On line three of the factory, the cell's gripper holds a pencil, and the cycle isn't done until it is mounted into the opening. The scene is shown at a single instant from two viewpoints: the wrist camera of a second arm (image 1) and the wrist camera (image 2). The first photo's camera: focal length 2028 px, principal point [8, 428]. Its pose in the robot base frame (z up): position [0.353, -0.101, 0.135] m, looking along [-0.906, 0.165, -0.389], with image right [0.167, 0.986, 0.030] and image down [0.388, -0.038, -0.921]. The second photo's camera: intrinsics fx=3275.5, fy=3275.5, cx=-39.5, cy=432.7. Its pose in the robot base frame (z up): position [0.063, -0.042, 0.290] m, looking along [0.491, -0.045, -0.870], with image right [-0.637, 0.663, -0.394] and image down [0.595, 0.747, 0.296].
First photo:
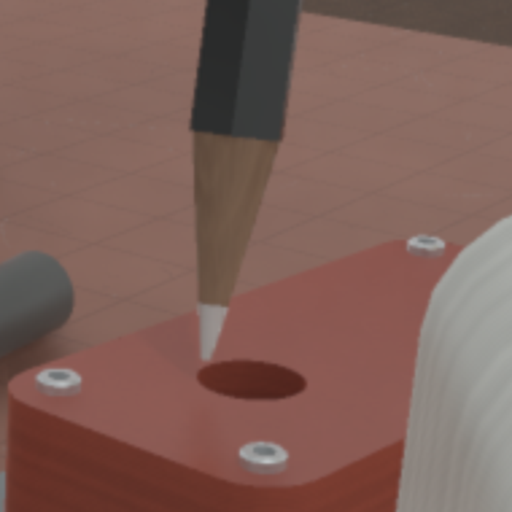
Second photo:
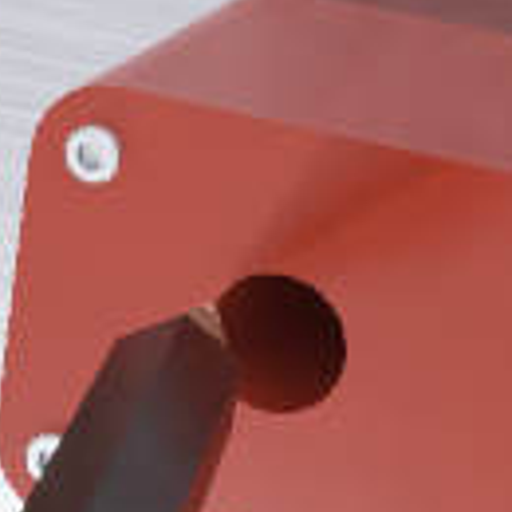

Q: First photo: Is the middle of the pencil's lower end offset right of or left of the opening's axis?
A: Left

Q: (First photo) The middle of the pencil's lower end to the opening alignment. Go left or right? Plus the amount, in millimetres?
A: 5 mm right

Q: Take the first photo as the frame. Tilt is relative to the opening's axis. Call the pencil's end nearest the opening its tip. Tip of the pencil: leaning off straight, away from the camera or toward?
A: Toward

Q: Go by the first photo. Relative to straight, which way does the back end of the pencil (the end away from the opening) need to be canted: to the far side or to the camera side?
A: Camera side

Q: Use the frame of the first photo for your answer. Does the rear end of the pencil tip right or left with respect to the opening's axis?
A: Right

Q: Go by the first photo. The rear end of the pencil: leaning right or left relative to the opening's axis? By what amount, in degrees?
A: 3° right

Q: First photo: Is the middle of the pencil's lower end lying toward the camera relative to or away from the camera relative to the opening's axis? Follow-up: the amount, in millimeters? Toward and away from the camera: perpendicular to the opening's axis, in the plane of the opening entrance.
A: 3 mm toward

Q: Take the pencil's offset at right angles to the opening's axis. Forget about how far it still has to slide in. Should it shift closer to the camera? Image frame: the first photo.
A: No
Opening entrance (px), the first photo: [251, 379]
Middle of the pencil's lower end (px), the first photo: [205, 359]
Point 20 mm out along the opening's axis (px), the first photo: [267, 191]
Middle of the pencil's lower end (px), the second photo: [208, 310]
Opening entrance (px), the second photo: [275, 343]
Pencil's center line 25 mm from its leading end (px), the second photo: [170, 392]
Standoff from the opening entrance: 3 mm
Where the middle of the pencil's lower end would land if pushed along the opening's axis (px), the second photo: [220, 300]
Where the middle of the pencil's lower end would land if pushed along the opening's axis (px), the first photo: [203, 385]

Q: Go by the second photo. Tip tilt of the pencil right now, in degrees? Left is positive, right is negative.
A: +13°
